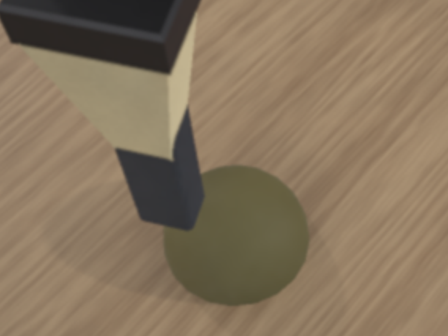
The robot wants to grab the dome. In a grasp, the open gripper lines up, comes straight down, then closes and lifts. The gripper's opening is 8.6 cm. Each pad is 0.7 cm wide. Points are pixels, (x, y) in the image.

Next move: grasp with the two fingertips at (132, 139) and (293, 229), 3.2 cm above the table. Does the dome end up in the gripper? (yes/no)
no
